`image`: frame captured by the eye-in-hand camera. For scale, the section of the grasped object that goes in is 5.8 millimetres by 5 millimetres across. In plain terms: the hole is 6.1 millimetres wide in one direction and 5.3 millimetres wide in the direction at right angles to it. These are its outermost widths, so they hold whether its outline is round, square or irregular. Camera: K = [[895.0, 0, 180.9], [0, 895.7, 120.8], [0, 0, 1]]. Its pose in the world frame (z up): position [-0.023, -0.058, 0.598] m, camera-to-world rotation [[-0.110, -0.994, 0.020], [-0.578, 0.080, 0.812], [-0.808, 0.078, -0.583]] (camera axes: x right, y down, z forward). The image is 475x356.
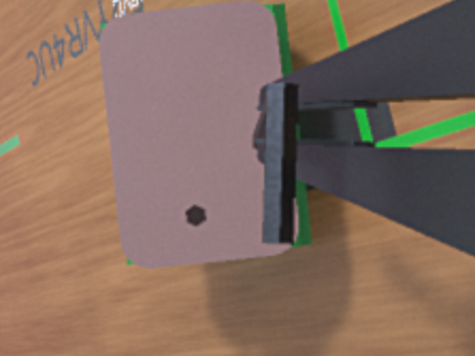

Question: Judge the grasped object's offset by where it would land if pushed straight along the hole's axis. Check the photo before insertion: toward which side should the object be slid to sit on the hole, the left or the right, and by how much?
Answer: The left, 16.3 mm
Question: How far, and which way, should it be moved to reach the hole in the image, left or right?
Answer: 16.3 mm left
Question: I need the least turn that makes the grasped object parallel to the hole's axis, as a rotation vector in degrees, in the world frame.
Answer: [0, -4, -5]
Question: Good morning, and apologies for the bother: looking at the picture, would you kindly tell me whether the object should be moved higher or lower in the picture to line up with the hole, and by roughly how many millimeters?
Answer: Lower, by 19.7 mm
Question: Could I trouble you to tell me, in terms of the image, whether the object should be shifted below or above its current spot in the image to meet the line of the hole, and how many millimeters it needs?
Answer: Below, 19.7 mm
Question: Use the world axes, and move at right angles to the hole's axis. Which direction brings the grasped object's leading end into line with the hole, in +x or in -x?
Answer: -x
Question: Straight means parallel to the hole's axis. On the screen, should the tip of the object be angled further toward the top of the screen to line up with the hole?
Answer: Yes
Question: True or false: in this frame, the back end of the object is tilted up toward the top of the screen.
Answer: True
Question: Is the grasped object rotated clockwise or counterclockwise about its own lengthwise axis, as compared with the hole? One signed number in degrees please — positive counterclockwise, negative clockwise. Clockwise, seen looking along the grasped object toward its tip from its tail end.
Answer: -9
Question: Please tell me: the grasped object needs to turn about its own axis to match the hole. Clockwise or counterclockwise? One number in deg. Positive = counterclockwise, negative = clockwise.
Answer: 9
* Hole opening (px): (196, 215)
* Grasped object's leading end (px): (263, 141)
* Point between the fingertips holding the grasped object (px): (267, 125)
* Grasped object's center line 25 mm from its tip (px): (268, 130)
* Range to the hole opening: 23.8 cm
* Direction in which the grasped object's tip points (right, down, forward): [0.04, 0.12, 0.99]
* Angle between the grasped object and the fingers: 29°
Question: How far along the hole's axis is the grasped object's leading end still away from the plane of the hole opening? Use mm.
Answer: Can't tell exactly when looking along the axis: probably 4 to 29 mm. A look from the side would help.
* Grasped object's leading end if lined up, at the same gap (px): (193, 225)
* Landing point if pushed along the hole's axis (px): (257, 141)
